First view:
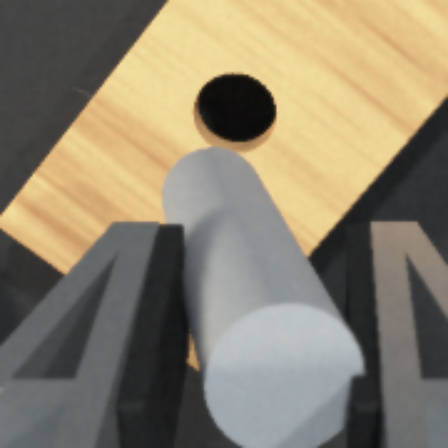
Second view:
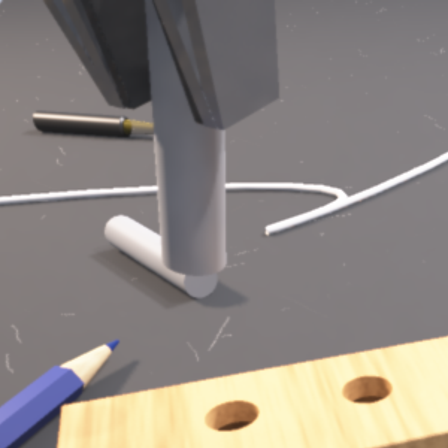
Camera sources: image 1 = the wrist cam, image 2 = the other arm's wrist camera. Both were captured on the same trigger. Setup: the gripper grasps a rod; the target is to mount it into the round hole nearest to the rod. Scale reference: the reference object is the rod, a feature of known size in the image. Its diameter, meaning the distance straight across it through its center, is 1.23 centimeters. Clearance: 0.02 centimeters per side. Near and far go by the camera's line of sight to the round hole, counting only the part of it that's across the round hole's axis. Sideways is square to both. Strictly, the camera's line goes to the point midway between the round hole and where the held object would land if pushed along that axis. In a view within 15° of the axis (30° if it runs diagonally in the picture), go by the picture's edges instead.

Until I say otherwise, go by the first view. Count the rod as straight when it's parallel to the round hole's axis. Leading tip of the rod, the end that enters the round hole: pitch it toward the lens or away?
Toward the lens
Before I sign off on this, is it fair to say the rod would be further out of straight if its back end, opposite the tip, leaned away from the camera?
No
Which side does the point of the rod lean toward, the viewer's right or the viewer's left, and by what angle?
The viewer's left, 8.7°
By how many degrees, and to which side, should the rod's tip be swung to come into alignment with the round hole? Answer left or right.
8.7 degrees, right
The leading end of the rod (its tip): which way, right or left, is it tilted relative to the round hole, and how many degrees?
Left, 8.7°
